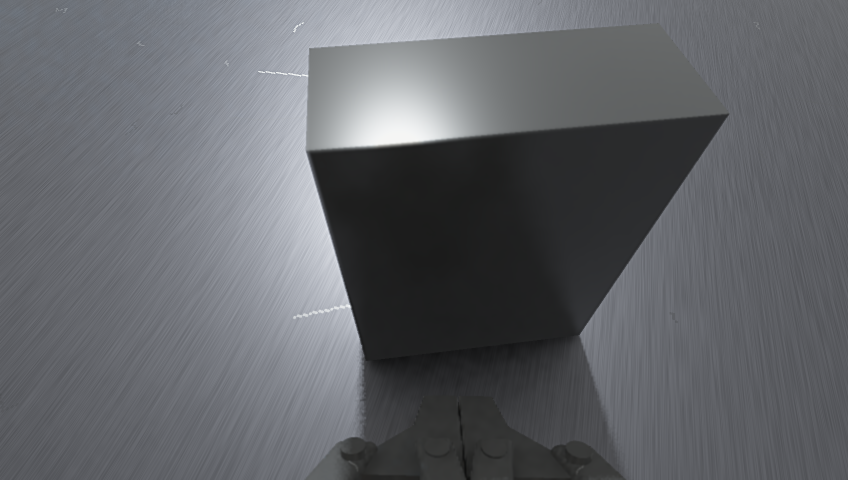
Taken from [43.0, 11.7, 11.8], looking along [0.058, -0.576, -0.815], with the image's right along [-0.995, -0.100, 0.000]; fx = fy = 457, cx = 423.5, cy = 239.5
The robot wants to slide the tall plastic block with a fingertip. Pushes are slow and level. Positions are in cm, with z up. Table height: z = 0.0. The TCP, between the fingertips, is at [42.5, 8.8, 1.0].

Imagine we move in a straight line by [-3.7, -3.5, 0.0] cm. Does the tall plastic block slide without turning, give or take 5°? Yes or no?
No
